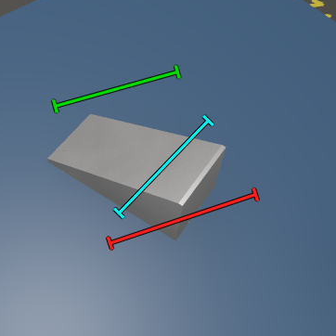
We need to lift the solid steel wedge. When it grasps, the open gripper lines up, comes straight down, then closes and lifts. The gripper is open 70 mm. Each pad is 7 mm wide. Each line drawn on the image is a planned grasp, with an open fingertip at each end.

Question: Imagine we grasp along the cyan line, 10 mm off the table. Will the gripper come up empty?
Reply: No
